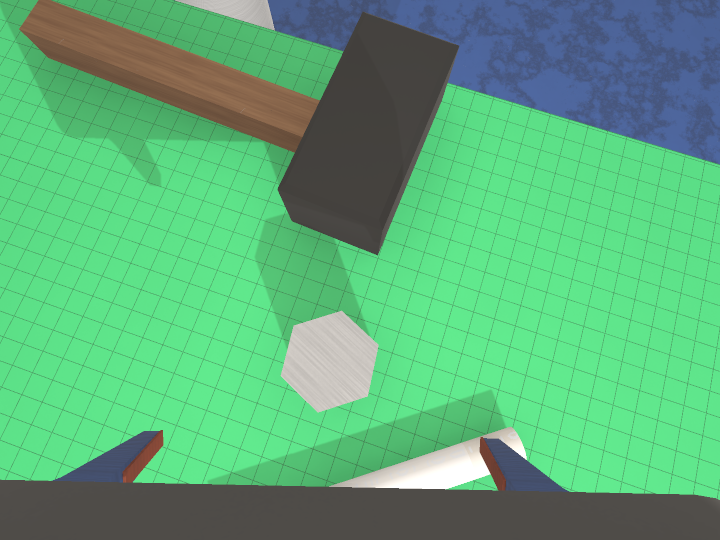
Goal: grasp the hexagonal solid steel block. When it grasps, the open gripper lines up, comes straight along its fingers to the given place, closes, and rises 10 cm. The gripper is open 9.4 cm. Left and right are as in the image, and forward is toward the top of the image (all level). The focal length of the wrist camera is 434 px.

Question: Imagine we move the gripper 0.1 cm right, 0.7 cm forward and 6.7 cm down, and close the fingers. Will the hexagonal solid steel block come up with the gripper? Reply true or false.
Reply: false

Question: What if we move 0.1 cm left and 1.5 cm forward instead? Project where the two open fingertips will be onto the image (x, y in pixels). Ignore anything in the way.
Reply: (163, 384) and (472, 390)

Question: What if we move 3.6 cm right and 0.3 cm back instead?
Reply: (284, 447) and (602, 454)

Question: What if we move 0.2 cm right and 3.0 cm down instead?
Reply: (204, 423) and (461, 429)

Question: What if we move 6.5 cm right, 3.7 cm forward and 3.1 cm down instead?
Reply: (376, 321) and (619, 326)

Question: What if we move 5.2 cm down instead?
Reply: (217, 416) and (445, 421)

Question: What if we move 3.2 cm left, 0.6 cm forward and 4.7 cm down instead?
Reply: (137, 403) and (369, 408)

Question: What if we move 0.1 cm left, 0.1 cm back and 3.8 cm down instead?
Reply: (203, 423) and (449, 428)

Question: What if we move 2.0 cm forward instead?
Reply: (169, 368) and (475, 375)
